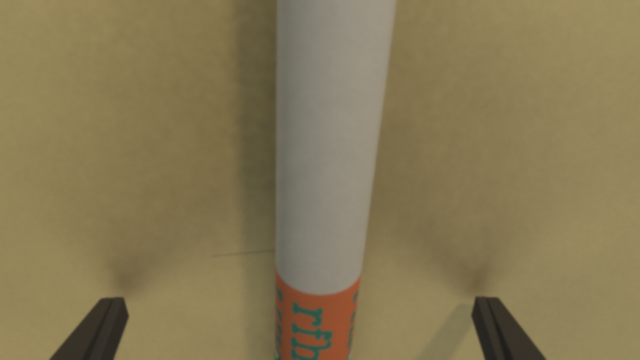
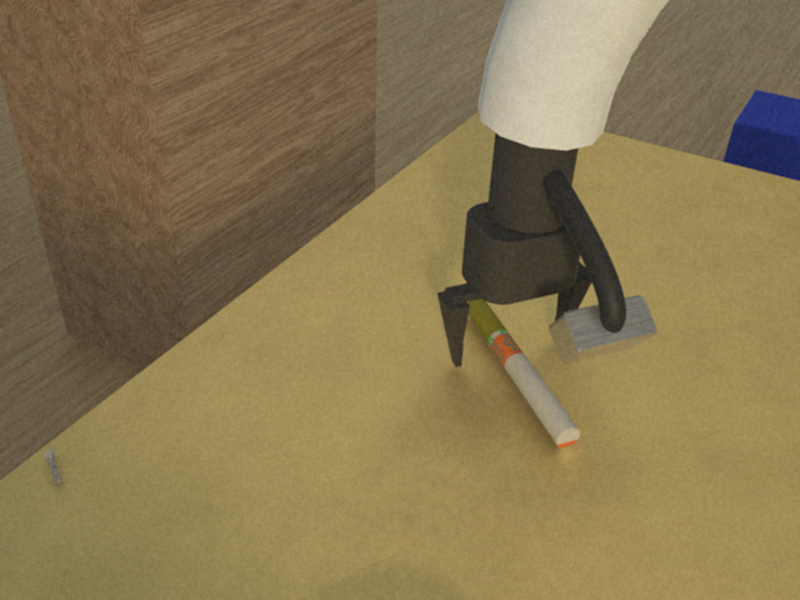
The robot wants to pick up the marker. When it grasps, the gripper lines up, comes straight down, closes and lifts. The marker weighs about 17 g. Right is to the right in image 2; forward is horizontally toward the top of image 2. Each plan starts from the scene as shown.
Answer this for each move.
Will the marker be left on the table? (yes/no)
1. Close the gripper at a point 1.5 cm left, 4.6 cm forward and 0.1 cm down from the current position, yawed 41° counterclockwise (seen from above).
yes
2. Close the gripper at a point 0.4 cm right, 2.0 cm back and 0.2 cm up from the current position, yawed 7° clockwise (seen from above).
no
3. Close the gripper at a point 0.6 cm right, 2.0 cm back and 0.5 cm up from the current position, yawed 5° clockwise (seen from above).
no
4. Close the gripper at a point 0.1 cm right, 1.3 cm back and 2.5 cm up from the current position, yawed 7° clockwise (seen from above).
yes
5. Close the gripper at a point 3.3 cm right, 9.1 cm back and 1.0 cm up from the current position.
yes
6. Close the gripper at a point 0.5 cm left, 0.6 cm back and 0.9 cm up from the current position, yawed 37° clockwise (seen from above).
yes
